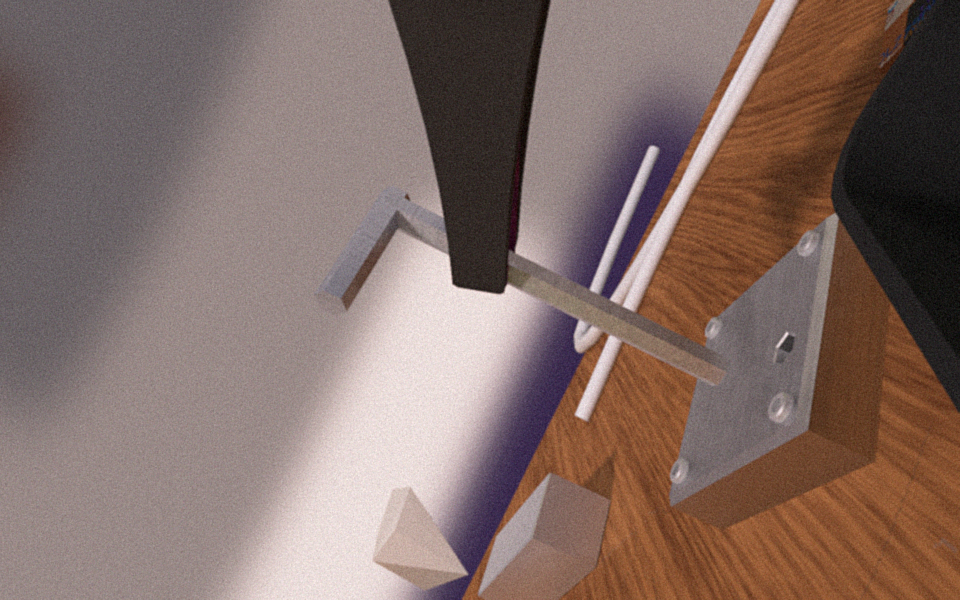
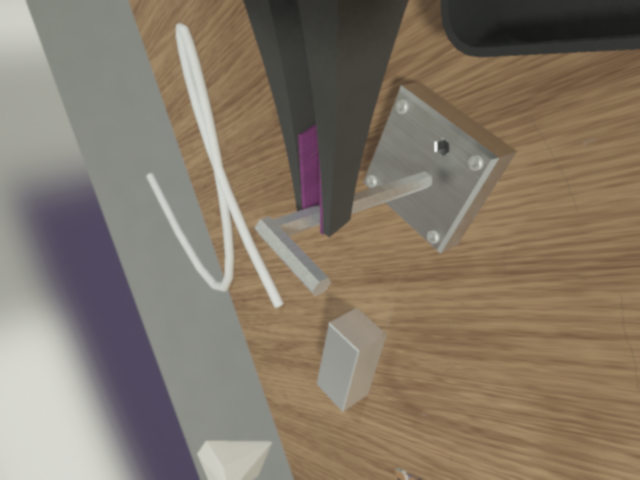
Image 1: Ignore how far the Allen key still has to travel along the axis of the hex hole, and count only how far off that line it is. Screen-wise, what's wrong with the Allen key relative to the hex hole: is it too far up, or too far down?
It's too far down on the screen.

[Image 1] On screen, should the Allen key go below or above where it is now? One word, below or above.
above

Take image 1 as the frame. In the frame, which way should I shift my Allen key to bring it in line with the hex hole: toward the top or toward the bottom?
top

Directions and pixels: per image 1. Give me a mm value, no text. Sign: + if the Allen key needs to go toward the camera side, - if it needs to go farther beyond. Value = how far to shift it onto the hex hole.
7.0

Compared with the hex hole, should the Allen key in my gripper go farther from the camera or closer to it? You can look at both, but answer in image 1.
It should go closer to the camera.
